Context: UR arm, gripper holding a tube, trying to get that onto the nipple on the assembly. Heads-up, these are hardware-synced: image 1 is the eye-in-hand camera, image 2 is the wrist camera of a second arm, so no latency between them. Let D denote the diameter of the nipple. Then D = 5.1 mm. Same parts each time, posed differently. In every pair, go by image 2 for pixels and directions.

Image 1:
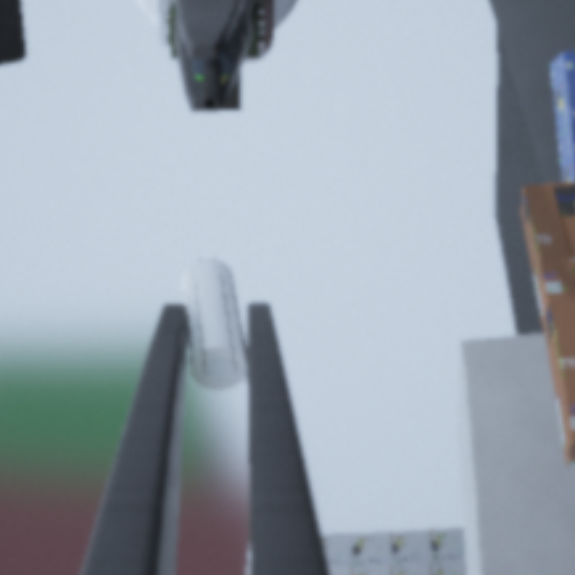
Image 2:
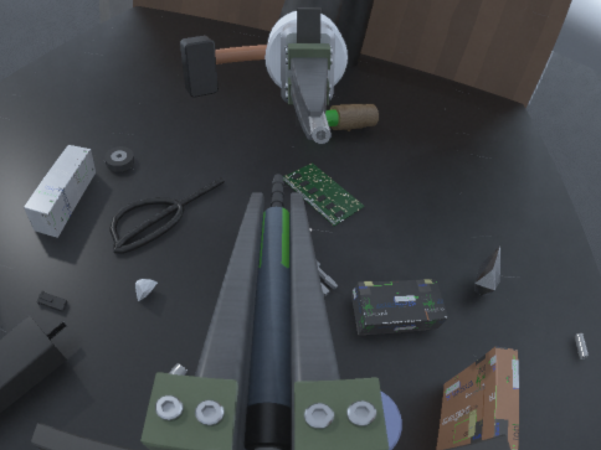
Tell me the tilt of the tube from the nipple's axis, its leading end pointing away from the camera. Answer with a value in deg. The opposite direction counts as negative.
-6
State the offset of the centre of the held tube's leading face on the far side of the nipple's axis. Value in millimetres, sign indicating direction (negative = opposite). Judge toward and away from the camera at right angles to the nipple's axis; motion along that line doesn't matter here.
1.6

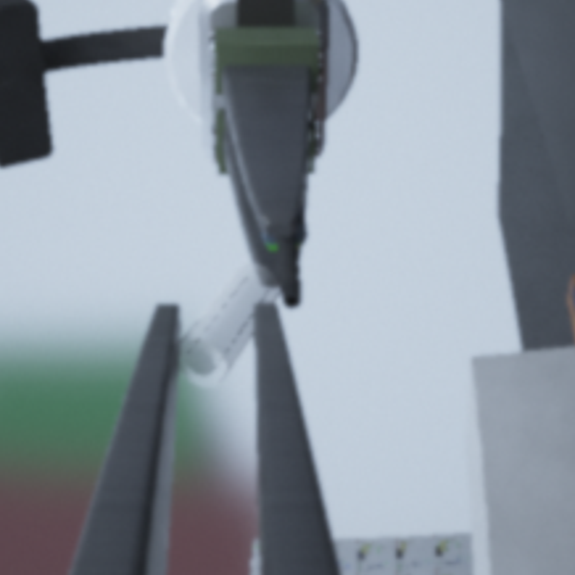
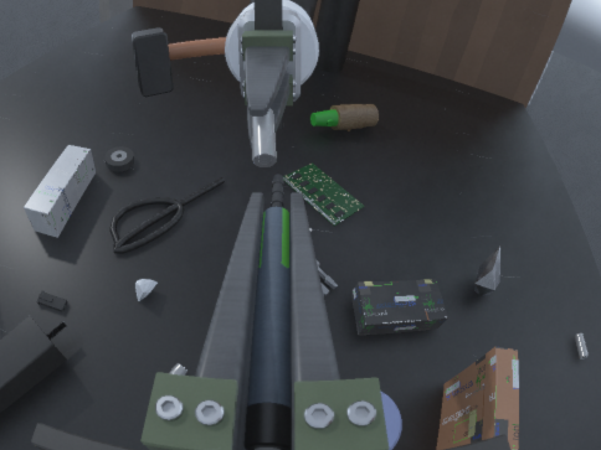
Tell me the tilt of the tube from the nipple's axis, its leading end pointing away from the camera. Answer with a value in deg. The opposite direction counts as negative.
21
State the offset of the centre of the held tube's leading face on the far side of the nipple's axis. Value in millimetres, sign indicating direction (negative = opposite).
-6.8

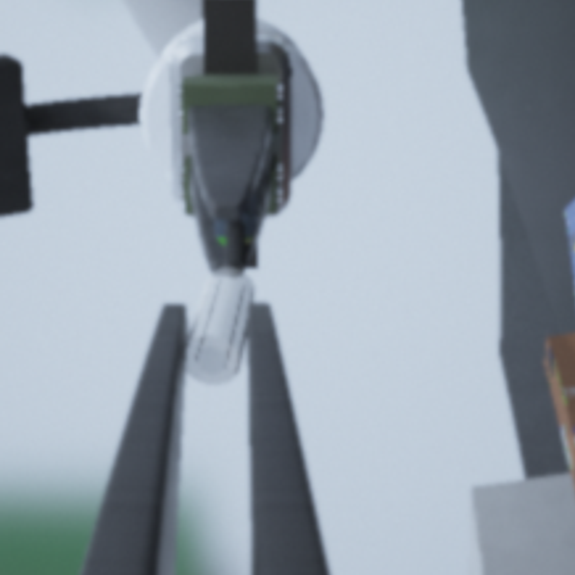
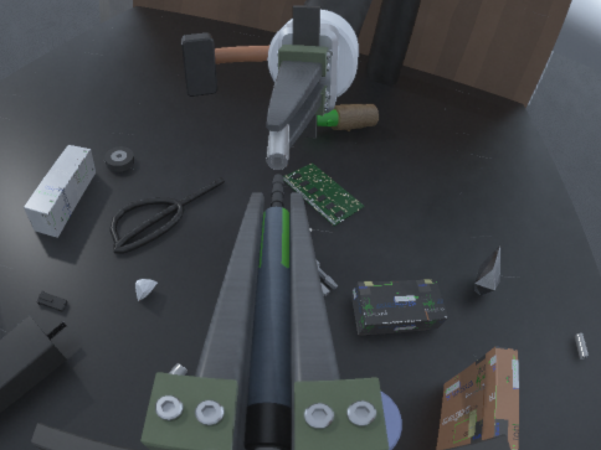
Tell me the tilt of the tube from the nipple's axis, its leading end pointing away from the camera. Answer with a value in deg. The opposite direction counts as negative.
6
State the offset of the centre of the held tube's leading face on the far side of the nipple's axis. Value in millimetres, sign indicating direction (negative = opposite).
-0.9

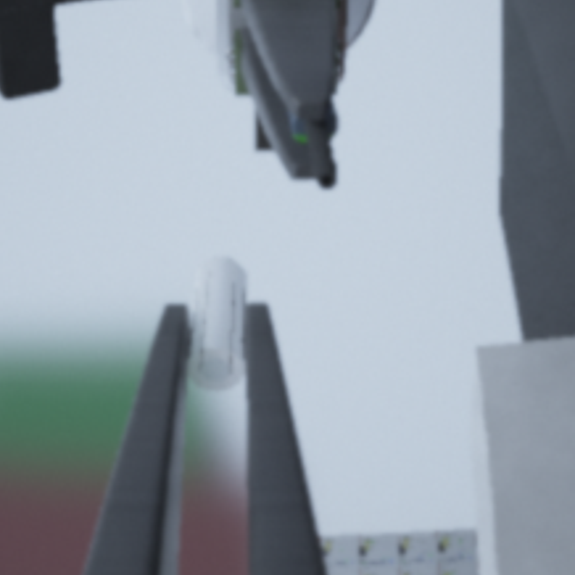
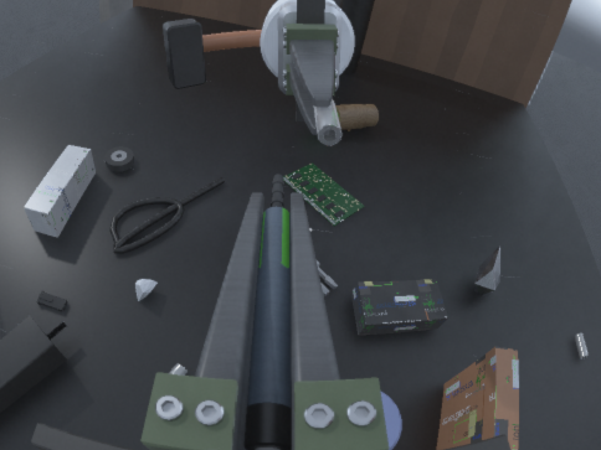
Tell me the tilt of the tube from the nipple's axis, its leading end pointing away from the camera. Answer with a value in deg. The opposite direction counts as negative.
1
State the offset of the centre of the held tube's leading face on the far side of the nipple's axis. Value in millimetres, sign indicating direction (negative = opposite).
-18.8

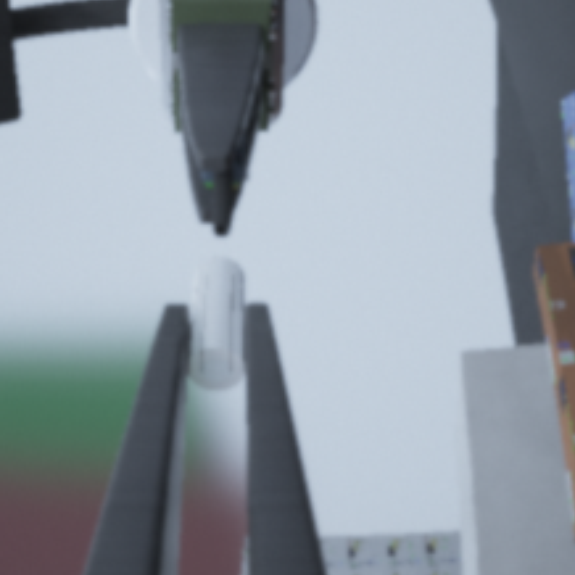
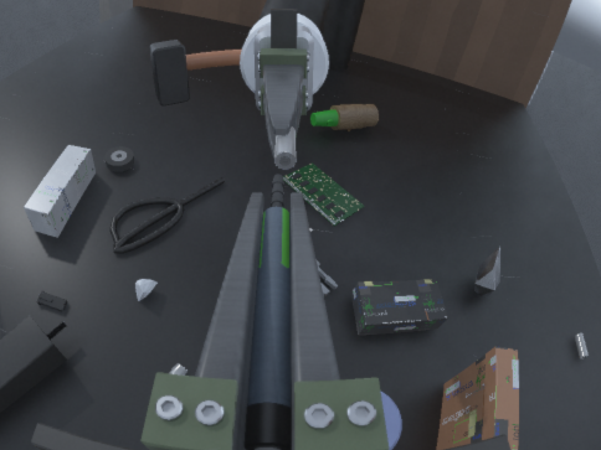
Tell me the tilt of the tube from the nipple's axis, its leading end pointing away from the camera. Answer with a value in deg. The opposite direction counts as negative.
0
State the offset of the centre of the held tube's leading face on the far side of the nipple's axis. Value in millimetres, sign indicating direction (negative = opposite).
-0.3

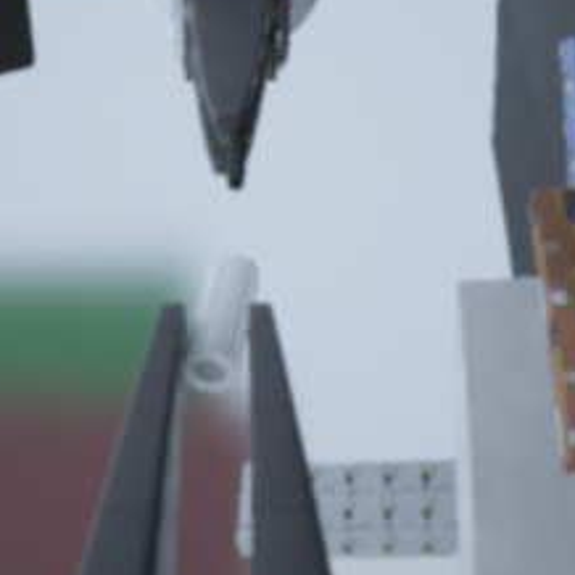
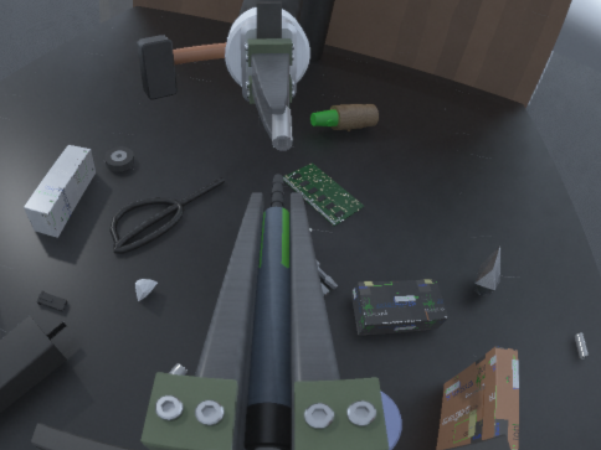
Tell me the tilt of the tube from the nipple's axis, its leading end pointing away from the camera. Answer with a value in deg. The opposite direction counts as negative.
9
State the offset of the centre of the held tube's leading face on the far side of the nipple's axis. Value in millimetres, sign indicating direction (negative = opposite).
-0.1
